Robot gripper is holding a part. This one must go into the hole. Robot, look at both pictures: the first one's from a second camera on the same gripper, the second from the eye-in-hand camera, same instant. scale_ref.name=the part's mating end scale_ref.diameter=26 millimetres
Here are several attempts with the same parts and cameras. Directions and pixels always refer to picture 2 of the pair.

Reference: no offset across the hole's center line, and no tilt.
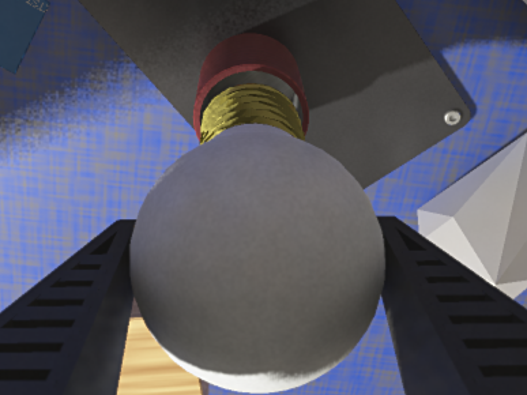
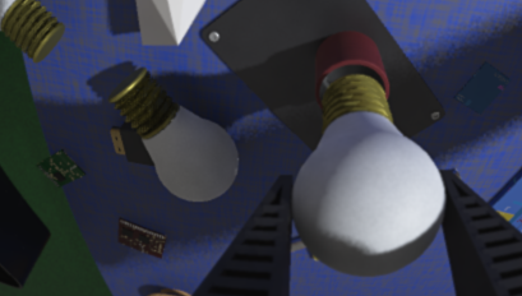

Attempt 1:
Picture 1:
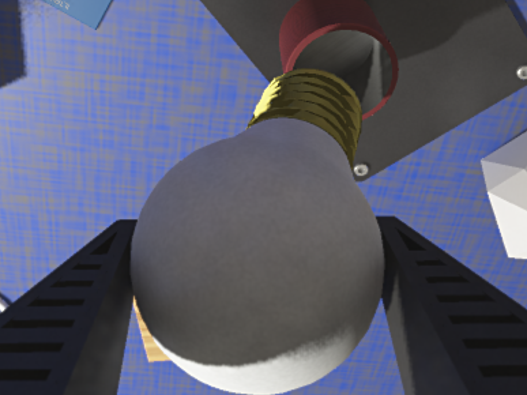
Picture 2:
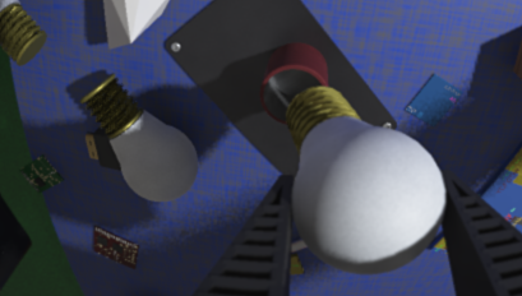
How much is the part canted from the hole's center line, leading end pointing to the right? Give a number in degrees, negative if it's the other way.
-16

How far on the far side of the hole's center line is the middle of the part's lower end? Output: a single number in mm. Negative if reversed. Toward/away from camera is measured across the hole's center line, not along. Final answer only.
-2.1

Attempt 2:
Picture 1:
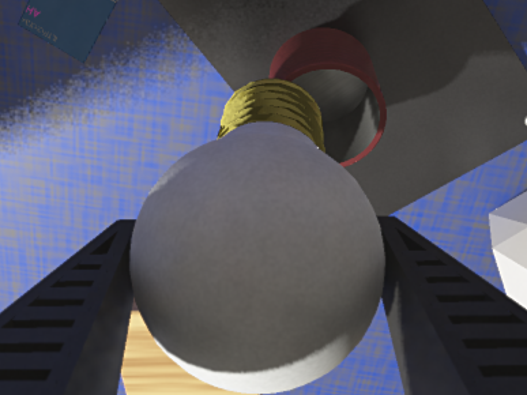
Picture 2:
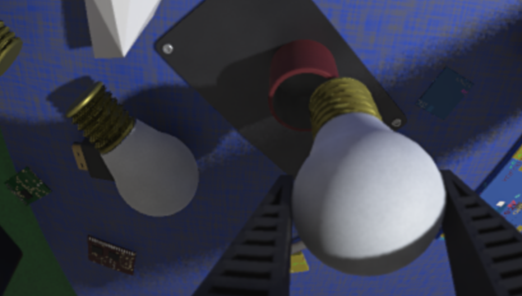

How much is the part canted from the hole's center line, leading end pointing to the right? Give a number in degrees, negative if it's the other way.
-1

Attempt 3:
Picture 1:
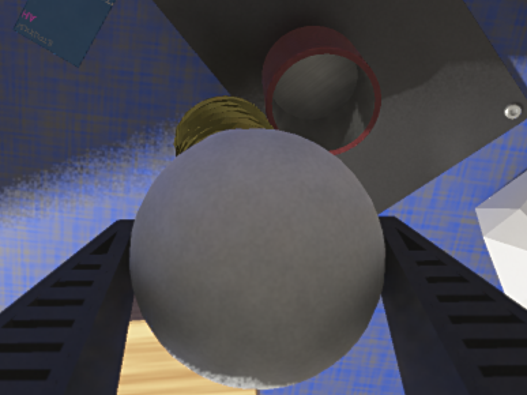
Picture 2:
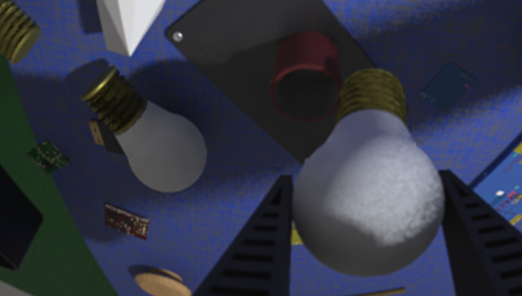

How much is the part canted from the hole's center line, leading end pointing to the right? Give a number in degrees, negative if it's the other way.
8

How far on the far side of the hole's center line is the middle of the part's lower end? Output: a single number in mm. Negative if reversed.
-4.4

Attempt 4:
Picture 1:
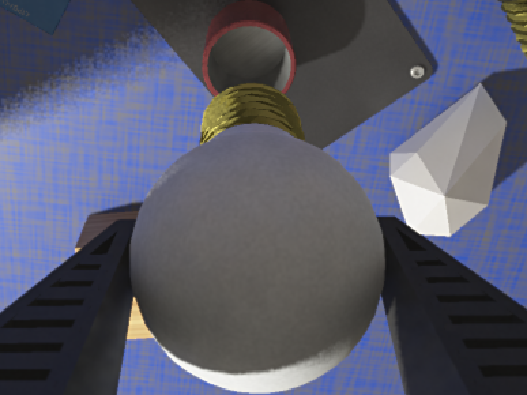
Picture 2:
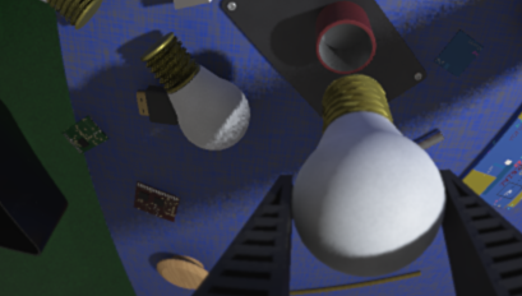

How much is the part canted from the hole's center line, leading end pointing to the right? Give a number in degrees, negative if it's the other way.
0

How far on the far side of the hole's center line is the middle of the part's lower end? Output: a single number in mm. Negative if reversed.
-0.1

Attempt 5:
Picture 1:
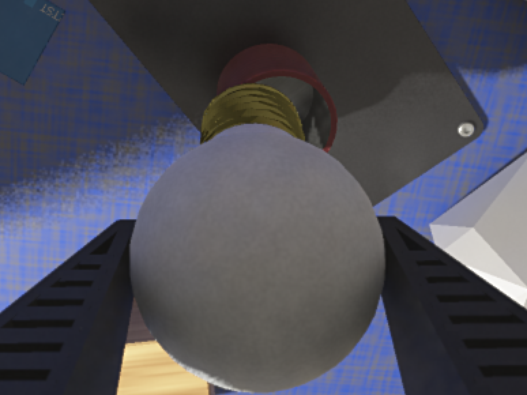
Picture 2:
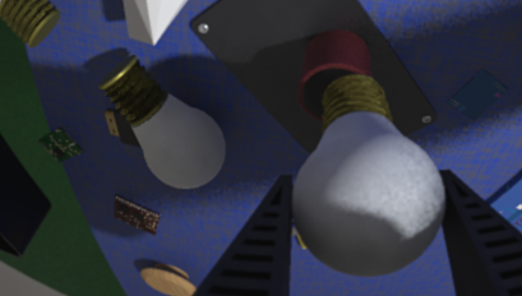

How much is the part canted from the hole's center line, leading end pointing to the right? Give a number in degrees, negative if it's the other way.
-4

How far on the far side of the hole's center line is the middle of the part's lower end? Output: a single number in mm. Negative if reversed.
0.8
